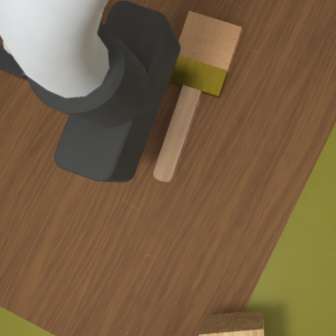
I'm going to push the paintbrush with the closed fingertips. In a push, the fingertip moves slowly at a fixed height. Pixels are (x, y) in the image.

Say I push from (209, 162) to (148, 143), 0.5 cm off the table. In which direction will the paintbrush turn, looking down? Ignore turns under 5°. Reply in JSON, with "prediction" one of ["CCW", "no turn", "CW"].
{"prediction": "CW"}
